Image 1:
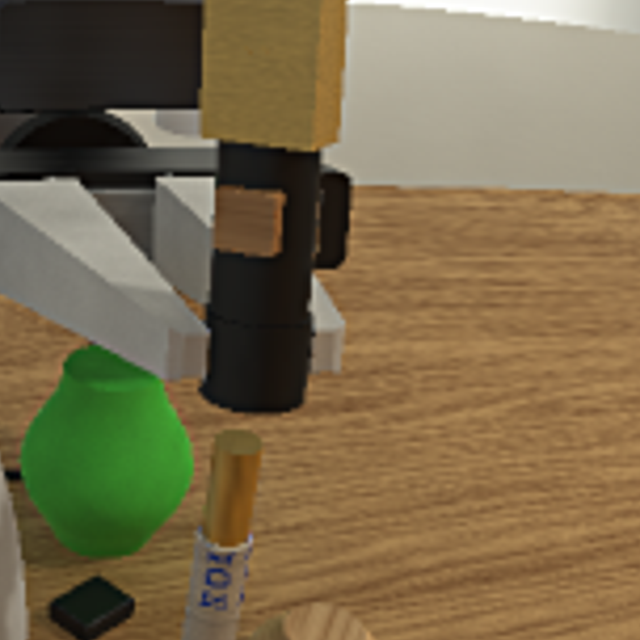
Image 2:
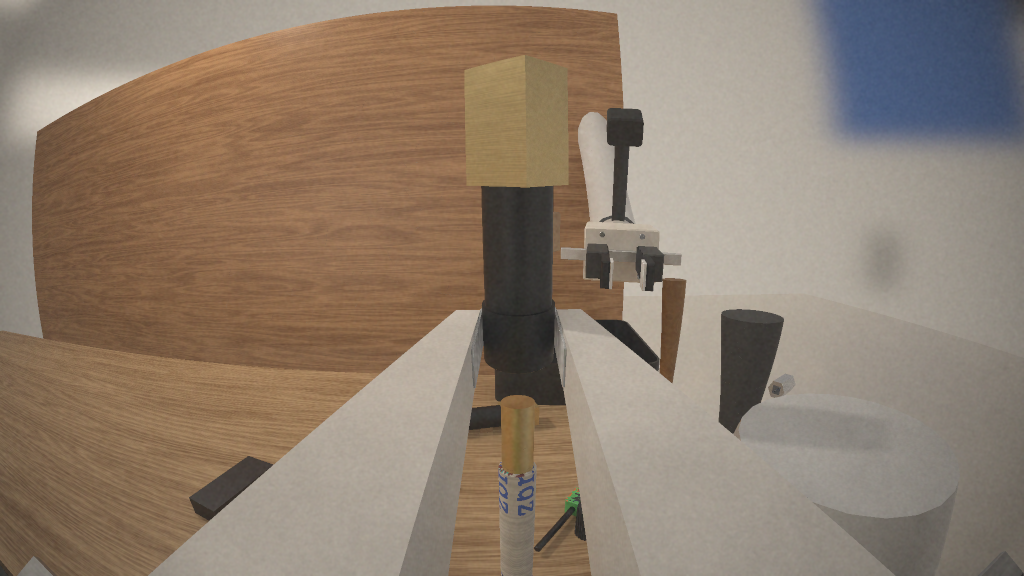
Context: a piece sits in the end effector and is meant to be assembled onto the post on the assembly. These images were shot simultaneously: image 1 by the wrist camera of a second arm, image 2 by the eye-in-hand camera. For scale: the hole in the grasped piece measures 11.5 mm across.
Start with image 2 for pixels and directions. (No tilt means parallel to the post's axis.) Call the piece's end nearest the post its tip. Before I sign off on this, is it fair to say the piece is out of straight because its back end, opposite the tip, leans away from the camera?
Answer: No
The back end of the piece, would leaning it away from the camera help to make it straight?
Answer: Yes
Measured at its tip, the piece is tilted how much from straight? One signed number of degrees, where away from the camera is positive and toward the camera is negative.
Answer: +9.0°
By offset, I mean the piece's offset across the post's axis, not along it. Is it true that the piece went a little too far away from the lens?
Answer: Yes
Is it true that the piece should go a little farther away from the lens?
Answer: No
